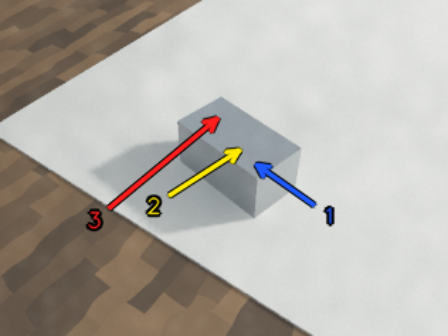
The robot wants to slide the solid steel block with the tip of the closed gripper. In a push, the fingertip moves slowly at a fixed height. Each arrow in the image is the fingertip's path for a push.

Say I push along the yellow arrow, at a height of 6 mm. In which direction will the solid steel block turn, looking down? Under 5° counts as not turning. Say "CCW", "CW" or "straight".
CW
